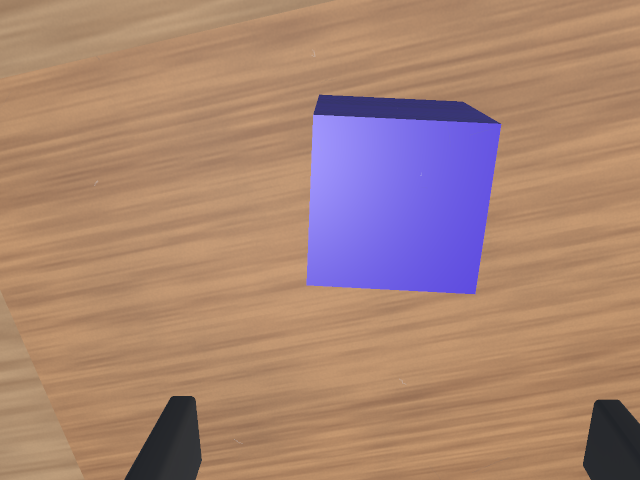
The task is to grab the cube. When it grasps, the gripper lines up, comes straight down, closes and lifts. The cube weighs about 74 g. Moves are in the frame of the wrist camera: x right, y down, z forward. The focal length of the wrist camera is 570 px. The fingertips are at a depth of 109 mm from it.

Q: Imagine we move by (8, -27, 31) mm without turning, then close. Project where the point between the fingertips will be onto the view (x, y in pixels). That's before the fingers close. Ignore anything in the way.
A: (409, 280)

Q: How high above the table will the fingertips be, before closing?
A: 49 mm

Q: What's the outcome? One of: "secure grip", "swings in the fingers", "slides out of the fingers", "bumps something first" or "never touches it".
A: never touches it
